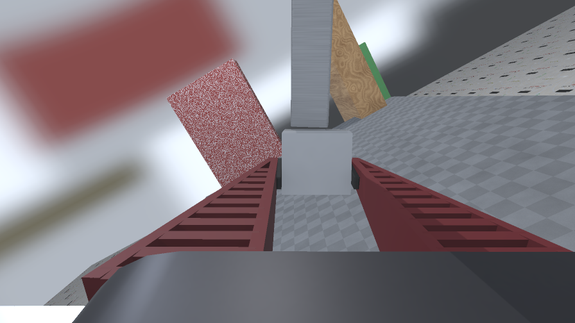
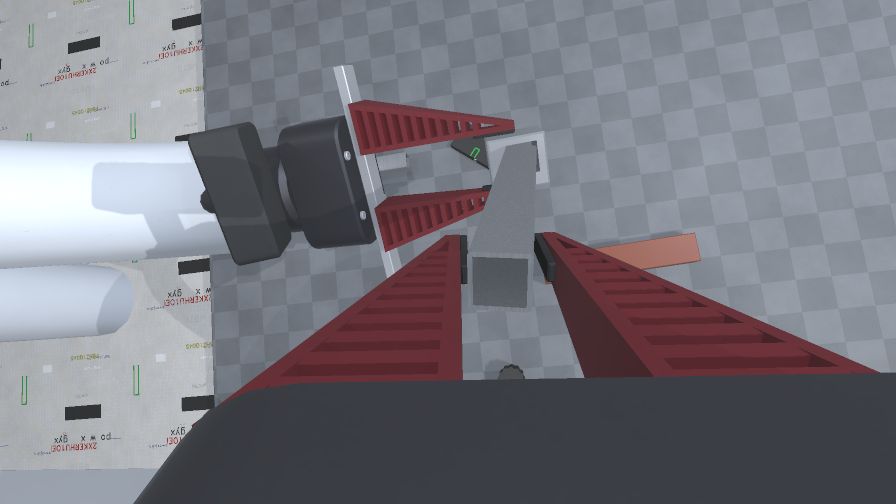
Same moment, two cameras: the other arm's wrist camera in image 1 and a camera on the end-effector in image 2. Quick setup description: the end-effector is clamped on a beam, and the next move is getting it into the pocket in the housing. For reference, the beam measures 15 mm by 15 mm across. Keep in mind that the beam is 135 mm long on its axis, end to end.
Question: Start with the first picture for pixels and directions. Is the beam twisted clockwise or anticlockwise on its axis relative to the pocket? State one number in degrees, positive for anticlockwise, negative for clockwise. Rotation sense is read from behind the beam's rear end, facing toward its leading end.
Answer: -9

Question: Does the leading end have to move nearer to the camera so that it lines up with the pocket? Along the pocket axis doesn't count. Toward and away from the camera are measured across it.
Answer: no

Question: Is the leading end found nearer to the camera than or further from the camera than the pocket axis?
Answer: nearer

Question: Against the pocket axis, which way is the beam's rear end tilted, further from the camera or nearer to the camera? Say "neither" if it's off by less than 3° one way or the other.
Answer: nearer

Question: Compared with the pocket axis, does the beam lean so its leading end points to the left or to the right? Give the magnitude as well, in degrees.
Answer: 1° left
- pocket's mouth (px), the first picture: (309, 129)
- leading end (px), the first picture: (310, 123)
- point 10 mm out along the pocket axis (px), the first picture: (309, 106)
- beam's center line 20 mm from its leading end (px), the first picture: (311, 74)
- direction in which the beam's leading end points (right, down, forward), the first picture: [0.00, 0.96, 0.29]
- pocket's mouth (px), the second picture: (522, 158)
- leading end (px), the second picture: (520, 160)
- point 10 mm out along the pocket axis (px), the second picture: (525, 162)
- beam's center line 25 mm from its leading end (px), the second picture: (518, 172)
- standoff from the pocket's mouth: 2.4 mm
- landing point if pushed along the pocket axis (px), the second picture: (520, 159)
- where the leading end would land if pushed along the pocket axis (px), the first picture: (310, 129)
